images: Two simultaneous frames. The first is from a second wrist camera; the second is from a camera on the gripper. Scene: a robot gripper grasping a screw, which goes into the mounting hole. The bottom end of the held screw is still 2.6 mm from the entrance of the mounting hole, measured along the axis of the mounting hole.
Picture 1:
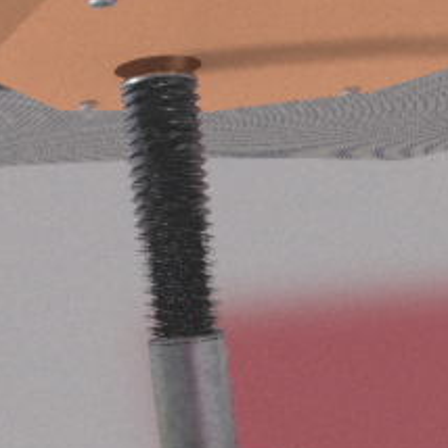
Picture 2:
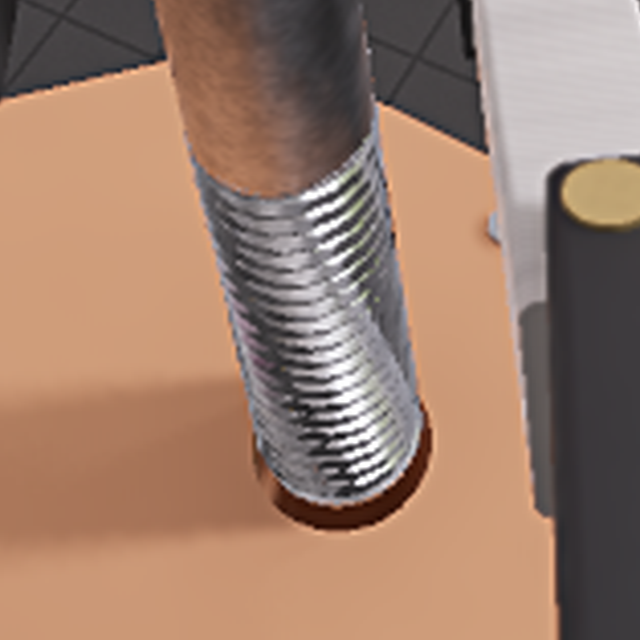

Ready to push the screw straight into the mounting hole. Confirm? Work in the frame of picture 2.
Yes. It's lined up and straight, so push it straight in.
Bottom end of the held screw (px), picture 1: (158, 80)
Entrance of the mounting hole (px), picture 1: (157, 68)
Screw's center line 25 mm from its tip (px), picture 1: (171, 202)
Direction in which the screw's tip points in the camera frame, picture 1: [-0.11, -0.98, -0.14]
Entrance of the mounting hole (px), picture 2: (341, 442)
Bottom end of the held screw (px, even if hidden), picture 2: (340, 429)
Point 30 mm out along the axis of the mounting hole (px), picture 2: (311, 273)
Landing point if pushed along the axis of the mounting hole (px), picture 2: (342, 442)
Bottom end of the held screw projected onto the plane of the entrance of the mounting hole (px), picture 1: (157, 68)

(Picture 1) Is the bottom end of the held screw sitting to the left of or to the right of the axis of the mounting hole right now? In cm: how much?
0.0 cm
